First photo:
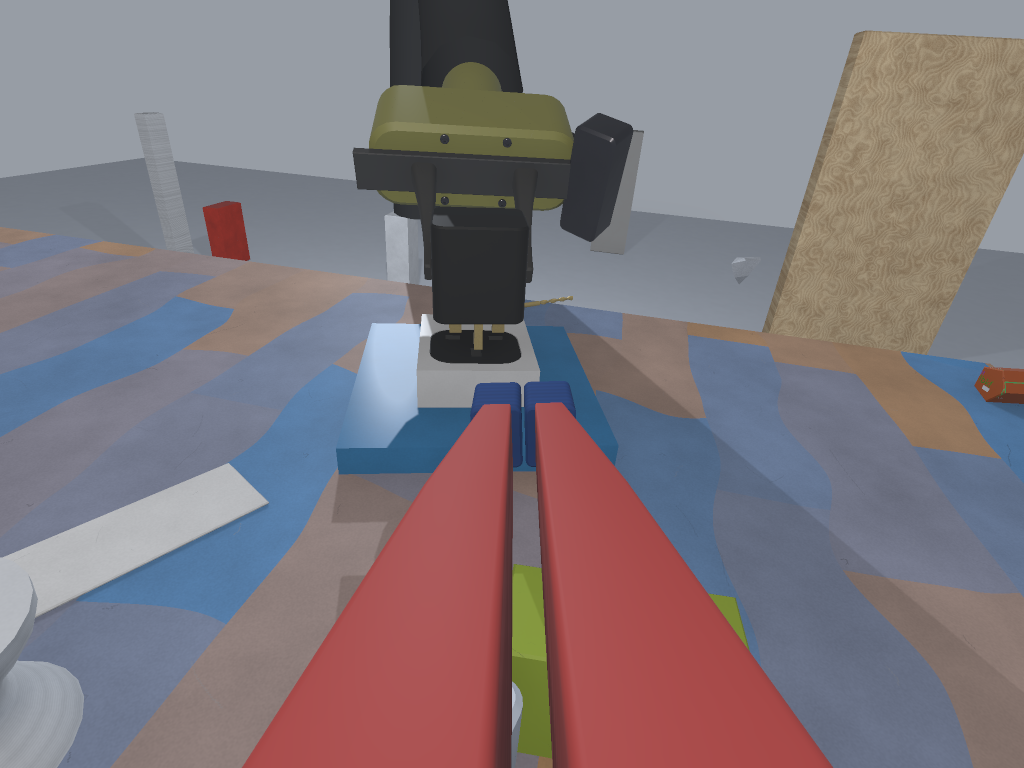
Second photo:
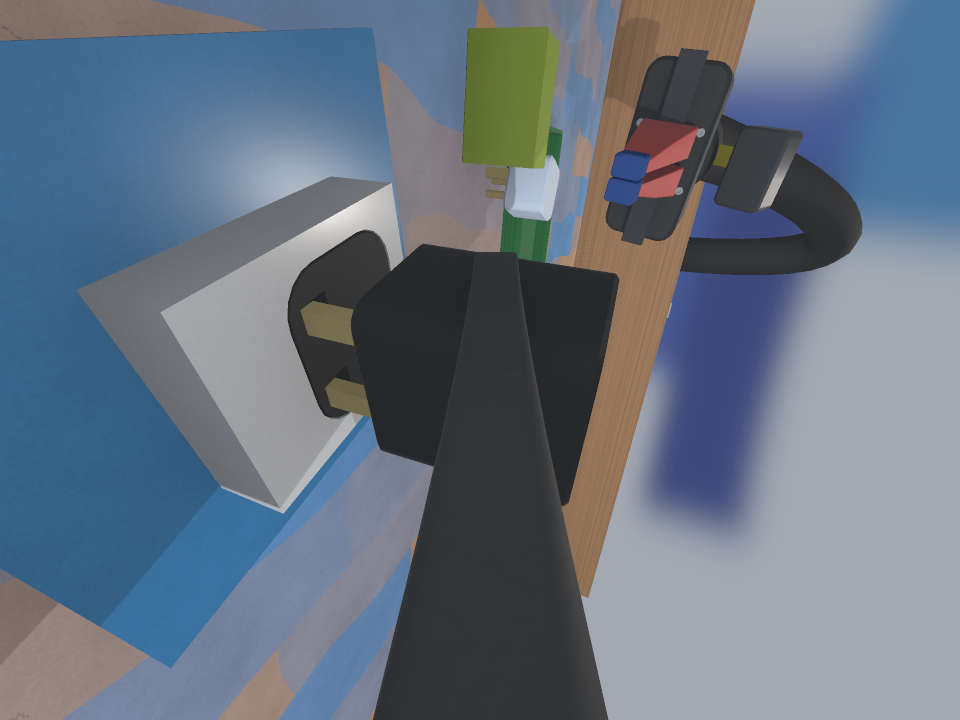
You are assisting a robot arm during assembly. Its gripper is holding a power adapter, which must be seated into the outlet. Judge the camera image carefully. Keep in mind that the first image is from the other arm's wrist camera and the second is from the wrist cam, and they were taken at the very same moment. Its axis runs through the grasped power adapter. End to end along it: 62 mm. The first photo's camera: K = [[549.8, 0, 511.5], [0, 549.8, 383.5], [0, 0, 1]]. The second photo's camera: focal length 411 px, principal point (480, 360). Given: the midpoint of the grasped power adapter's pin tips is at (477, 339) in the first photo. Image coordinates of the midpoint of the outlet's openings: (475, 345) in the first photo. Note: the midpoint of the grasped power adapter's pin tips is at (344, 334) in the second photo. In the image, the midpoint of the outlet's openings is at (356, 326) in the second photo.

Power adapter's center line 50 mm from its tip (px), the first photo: (478, 242)
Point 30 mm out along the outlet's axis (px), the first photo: (477, 287)
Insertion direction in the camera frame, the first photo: [-0.06, 0.87, 0.49]
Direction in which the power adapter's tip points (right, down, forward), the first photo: [-0.05, 0.85, 0.52]
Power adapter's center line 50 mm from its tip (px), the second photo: (540, 380)
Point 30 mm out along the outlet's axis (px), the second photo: (461, 351)
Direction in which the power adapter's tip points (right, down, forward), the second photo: [-0.94, -0.21, 0.26]
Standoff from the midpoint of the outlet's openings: 0.6 mm
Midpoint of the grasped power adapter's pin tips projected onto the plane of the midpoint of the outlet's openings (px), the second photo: (342, 334)
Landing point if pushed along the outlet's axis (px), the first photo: (477, 340)

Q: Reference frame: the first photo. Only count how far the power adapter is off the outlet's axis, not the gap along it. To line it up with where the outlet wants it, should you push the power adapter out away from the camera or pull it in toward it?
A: Pull in

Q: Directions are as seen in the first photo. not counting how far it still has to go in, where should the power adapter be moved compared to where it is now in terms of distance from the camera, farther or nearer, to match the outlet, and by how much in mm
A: nearer, 5.5 mm

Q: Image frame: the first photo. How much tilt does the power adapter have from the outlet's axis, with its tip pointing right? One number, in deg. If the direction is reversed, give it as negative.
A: +1.1

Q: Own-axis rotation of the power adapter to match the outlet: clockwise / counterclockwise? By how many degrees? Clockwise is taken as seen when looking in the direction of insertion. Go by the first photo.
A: Counterclockwise, 0.9°

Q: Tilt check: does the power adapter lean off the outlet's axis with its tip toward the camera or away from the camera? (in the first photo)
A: Away

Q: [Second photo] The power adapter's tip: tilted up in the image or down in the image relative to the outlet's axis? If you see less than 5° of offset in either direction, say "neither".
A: neither
